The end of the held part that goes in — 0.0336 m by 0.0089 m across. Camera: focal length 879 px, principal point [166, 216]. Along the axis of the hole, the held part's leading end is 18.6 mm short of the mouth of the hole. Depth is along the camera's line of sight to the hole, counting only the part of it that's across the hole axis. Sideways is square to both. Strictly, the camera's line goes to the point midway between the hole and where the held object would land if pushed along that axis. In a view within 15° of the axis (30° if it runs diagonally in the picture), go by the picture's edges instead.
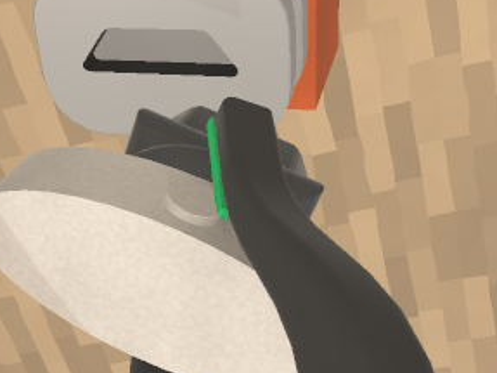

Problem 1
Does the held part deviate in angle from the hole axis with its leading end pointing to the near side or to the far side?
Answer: far side
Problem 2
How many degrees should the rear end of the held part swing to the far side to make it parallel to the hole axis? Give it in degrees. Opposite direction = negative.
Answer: 5
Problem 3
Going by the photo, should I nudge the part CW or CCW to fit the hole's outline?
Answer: Nudge it 22° CCW.
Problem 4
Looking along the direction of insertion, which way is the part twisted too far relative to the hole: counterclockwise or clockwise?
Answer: clockwise
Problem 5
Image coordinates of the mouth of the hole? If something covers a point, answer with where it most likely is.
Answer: [156, 51]
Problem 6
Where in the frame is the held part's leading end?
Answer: [240, 143]
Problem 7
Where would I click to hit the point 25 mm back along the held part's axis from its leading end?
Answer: [208, 200]
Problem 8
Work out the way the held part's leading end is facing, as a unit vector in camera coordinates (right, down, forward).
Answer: [0.29, -0.45, 0.84]
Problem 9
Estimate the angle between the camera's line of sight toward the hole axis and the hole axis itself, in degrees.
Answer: 29°
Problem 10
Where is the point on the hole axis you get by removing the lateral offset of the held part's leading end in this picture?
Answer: [128, 89]
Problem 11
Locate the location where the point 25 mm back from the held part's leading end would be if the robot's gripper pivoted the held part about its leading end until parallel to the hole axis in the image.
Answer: [208, 212]
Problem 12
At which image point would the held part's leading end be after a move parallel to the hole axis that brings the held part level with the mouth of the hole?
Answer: [260, 102]
